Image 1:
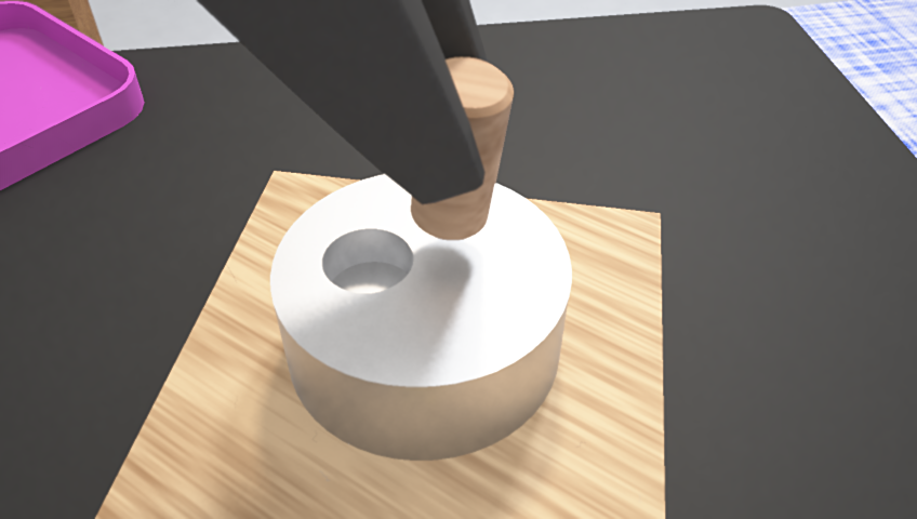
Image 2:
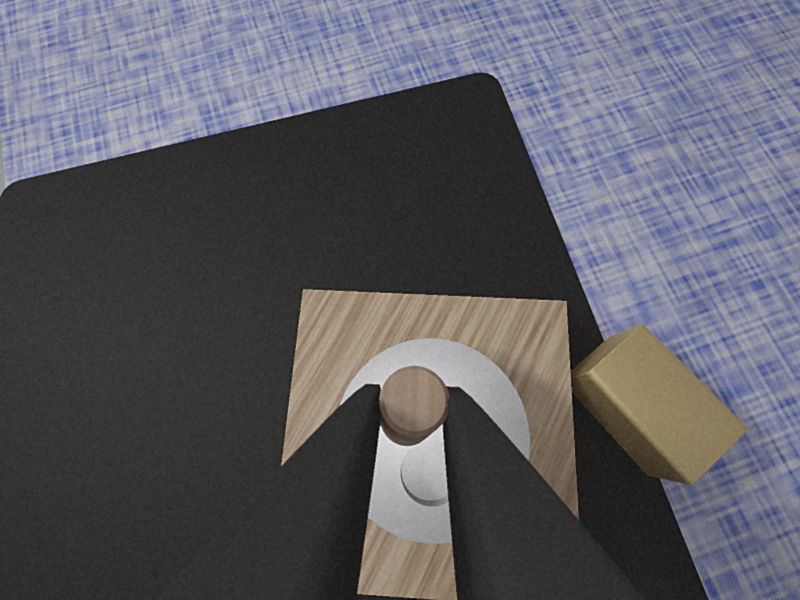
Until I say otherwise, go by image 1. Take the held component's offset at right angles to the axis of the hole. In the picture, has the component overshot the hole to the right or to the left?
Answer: It has overshot to the right.
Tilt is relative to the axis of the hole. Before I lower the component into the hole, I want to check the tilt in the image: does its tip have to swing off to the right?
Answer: Yes
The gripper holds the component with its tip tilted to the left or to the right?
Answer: The tip is tilted to the left.
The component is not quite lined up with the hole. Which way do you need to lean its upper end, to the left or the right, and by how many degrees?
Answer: To the left, 6°
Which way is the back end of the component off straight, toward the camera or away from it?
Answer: Toward the camera, by 5°.
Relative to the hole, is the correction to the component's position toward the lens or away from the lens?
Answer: Toward the lens
